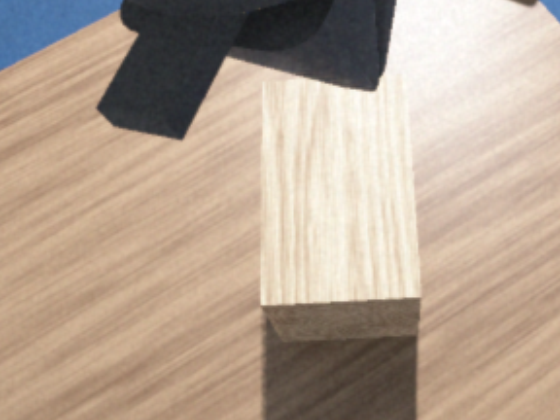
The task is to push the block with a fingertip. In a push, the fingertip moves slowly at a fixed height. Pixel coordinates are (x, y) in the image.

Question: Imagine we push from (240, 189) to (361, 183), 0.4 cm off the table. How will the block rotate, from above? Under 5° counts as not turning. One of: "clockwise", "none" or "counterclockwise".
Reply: clockwise
